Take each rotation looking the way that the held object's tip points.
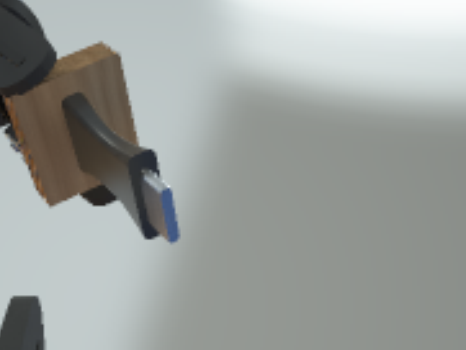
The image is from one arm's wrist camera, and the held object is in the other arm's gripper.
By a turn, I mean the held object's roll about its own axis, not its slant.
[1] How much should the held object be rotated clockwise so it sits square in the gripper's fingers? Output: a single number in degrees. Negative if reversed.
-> 19

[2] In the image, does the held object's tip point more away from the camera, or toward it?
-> toward
